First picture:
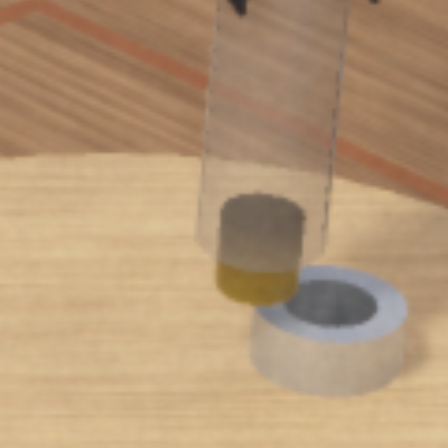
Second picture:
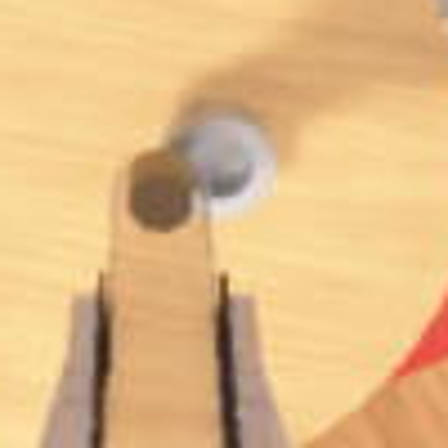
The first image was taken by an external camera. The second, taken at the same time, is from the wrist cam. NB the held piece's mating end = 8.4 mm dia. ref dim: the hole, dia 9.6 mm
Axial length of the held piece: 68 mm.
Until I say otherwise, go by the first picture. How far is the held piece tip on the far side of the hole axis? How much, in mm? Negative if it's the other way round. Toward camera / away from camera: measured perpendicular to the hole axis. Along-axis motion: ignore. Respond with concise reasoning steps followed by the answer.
The first picture: leading end at (256, 286), hole at (330, 303)
The second picture: leading end at (160, 174), hole at (218, 169)
Let g be the gap along the axis, d the offset away from the first picture's camera, and s the offset to the right in the first picture
s ≈ -7.6 mm
In the first picture it looks 1.0 mm out along the axis: 0.87 g + 0.49 d = 1.0
In the second picture it looks 0.0 mm out along the axis: 0.48 g - 0.77 d + 0.43 s = 0.0
Solving: g = 2.6 mm, d = -2.6 mm
Answer: -2.6
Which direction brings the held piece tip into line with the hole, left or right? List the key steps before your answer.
Leading end at (256, 286), hole at (330, 303)
Gap along the axis ≈ 2.6 mm
Pushed straight in, it lands at (254, 309)
Its miss has a component of 75.7 px left
Scale that way ≈ 9.97 px/mm
Offset = 75.7 / 9.97 = 7.6 mm
Answer: right
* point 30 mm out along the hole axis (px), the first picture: (357, 35)
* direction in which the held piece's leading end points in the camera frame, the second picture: [0.00, -0.53, 0.85]
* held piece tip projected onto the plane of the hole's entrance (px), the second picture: (160, 165)
